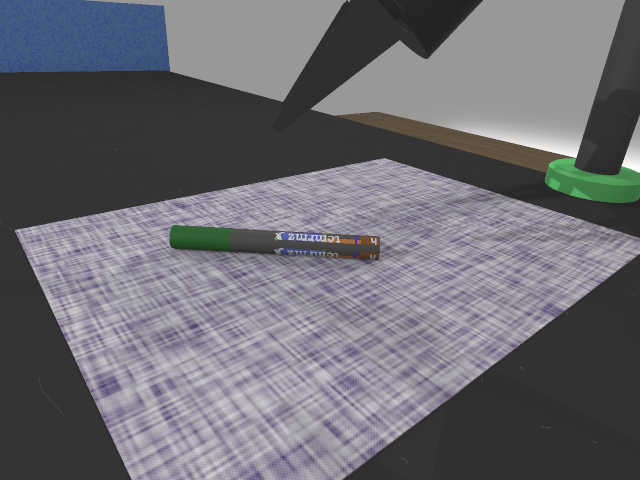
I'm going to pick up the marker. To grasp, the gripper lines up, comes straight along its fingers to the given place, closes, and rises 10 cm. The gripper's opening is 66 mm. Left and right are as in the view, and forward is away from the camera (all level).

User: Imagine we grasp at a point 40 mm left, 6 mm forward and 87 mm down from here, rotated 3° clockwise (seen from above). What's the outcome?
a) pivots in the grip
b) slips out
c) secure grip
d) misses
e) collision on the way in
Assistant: c
